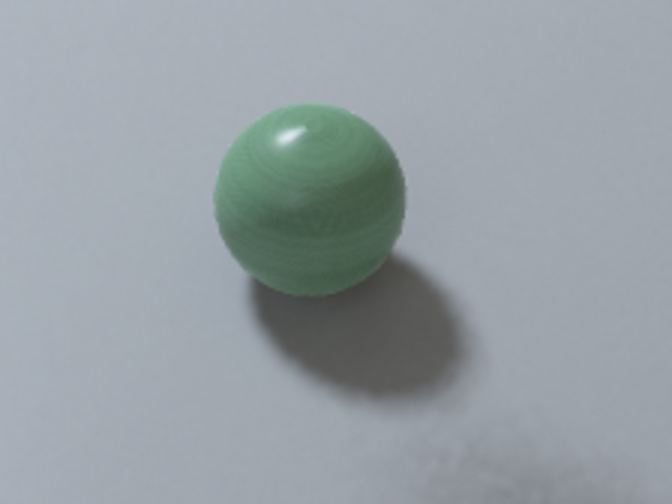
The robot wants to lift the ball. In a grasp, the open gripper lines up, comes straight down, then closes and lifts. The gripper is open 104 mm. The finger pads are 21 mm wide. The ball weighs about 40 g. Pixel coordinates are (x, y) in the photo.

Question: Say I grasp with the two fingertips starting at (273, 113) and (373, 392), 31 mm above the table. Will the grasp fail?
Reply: No
